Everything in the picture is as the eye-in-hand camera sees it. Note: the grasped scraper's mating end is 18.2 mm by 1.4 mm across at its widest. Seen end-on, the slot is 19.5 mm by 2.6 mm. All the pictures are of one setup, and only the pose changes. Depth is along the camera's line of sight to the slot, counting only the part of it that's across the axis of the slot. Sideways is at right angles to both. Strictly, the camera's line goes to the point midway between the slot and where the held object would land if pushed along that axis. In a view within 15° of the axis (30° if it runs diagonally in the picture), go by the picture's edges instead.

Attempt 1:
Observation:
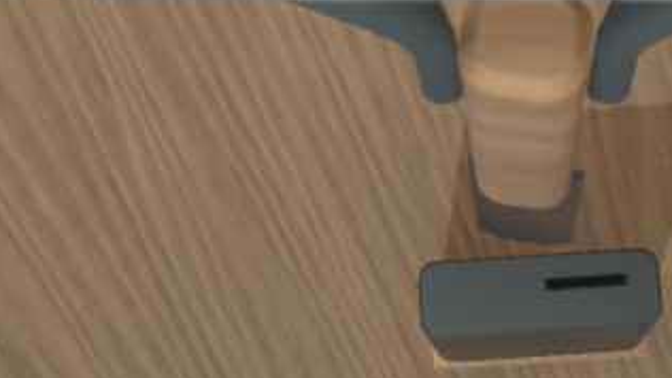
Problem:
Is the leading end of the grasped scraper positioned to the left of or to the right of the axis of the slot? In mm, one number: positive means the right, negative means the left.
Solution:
-15.0
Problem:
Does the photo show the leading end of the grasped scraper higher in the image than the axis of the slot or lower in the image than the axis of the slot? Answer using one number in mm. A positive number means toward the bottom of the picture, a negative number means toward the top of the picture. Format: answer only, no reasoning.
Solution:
0.9

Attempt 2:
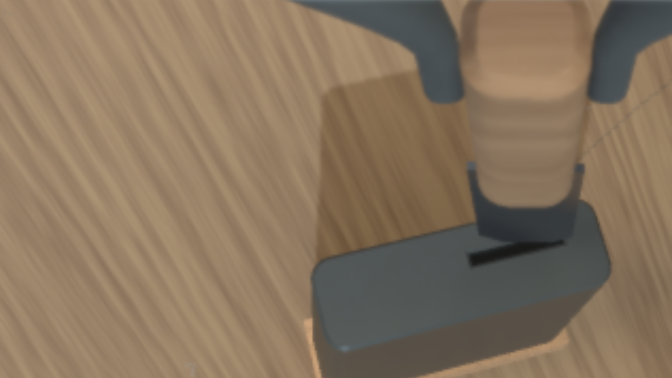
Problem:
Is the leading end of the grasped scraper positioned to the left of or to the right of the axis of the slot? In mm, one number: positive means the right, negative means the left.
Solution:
0.8
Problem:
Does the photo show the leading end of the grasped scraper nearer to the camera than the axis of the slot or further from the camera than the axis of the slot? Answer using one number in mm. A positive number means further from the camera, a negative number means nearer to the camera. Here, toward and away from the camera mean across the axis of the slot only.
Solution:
1.8

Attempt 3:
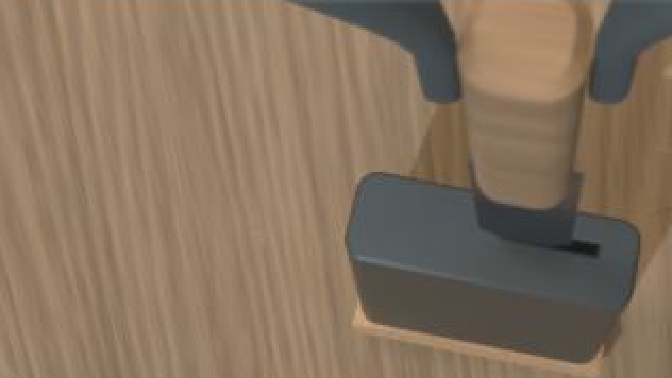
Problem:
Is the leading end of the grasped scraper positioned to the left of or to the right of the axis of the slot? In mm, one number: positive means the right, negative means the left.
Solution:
-5.2
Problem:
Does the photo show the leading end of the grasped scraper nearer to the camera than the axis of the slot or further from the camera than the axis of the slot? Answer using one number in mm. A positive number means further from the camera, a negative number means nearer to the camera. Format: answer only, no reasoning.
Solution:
-2.2

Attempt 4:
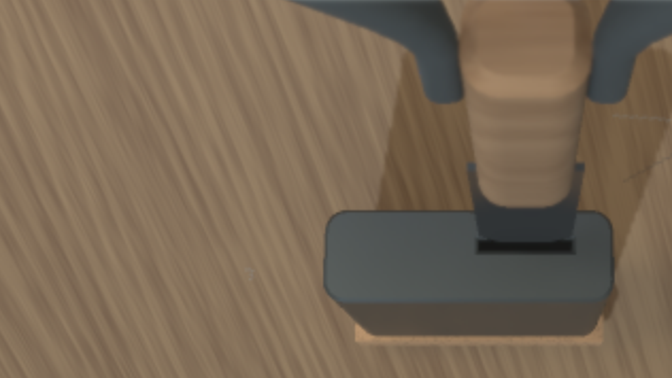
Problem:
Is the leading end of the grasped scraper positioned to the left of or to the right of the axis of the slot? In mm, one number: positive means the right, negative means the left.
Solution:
0.0
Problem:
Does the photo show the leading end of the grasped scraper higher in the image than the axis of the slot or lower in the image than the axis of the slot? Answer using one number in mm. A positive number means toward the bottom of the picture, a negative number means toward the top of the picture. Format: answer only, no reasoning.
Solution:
0.0

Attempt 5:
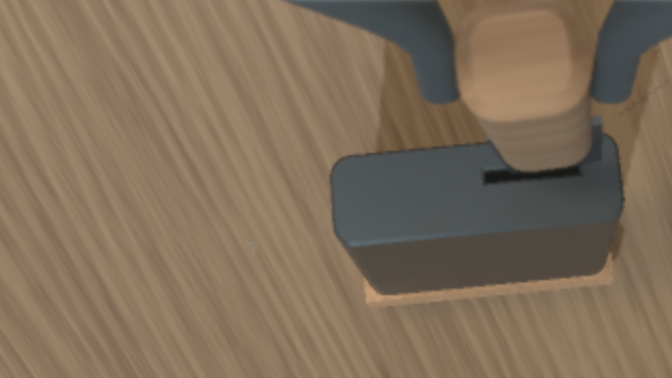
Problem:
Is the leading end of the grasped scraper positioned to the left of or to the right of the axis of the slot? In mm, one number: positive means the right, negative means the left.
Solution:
4.9
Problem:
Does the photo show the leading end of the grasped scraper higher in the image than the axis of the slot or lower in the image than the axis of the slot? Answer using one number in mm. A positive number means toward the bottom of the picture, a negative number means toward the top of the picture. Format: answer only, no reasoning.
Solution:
-0.6

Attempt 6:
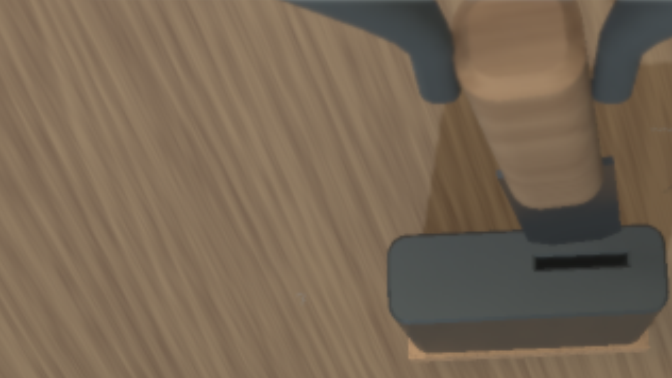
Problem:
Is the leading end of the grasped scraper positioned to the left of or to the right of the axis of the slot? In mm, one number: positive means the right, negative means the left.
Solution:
-1.7
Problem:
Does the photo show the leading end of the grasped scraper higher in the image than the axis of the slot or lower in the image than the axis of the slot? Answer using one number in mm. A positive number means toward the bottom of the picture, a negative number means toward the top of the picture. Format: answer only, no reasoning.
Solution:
-1.4

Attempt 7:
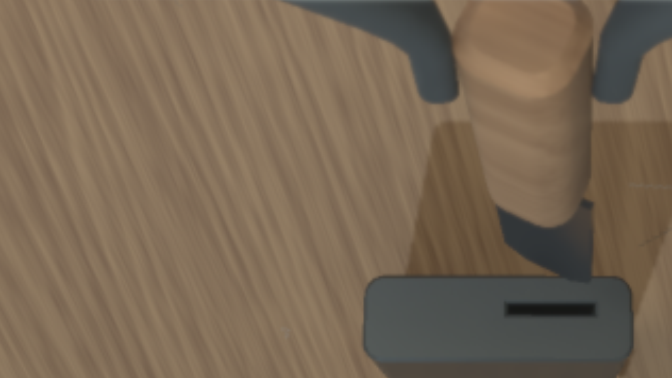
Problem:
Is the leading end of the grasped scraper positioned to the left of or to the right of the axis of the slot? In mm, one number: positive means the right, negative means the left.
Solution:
-0.9
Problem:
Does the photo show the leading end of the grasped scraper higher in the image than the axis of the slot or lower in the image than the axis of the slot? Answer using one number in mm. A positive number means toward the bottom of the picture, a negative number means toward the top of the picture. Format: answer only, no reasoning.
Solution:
-3.0

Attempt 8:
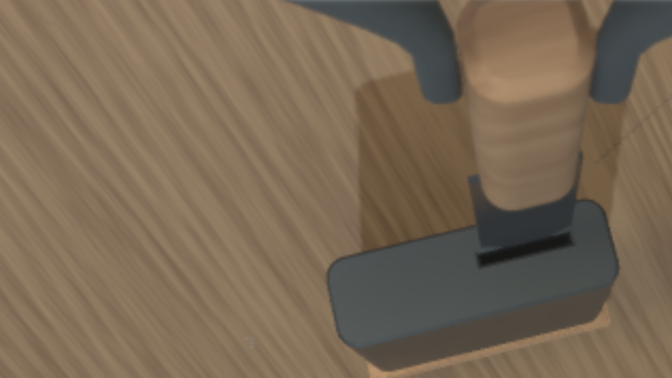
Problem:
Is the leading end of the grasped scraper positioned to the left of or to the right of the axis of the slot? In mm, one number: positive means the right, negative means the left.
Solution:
0.0
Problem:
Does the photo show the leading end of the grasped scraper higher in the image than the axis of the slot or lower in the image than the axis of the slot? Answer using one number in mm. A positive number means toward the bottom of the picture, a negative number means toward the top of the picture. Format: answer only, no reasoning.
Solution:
-0.4
